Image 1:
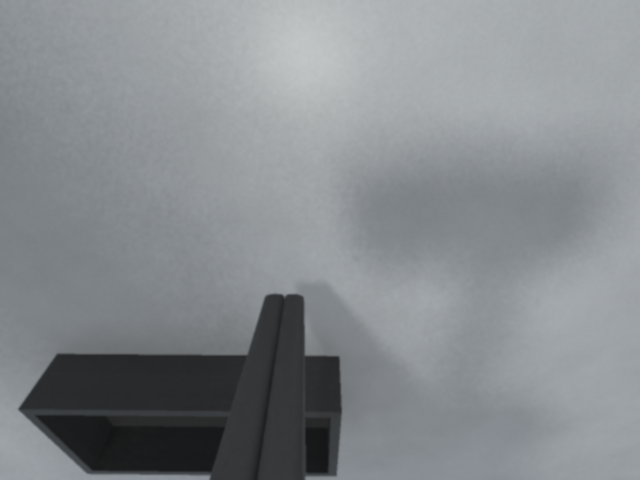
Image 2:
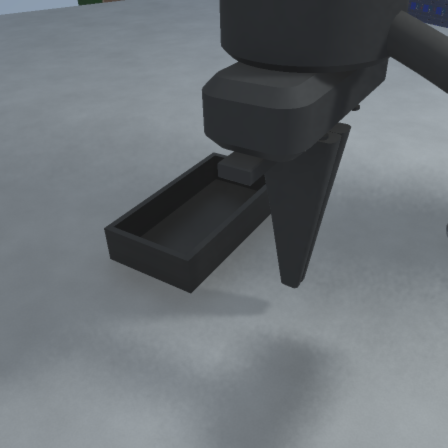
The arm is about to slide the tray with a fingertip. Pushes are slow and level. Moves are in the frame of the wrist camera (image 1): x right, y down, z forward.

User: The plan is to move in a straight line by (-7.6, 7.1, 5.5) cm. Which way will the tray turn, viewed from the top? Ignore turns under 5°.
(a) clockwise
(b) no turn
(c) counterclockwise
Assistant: c
